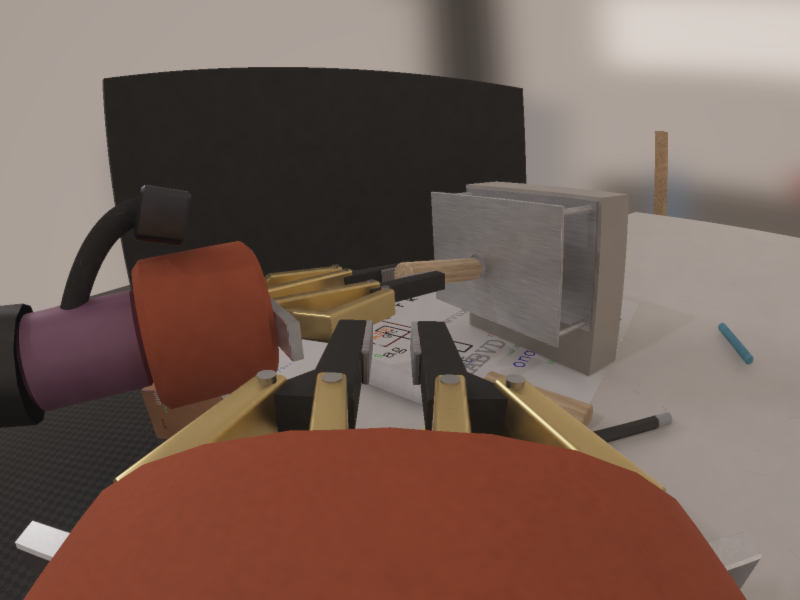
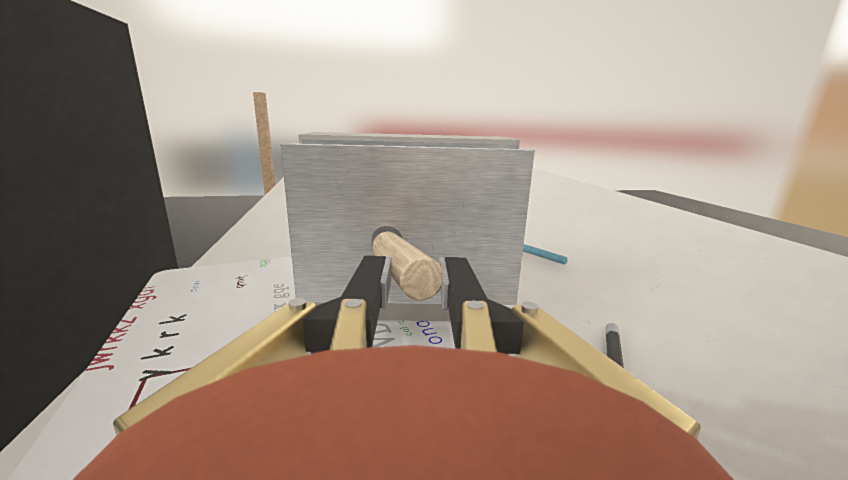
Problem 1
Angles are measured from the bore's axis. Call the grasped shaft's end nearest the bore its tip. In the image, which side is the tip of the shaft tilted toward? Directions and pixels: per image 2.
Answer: Left
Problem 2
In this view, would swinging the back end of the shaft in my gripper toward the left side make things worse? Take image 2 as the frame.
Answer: No
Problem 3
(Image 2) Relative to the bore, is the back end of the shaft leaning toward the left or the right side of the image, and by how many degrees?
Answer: Toward the right side, 11 degrees
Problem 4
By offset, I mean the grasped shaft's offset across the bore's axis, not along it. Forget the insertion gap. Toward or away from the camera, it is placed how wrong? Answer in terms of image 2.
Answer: Too far away from the camera
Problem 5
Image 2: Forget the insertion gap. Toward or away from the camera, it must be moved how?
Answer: Toward the camera
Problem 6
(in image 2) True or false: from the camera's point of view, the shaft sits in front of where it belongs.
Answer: False
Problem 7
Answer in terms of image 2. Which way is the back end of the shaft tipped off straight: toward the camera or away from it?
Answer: The back end is tipped toward the camera.
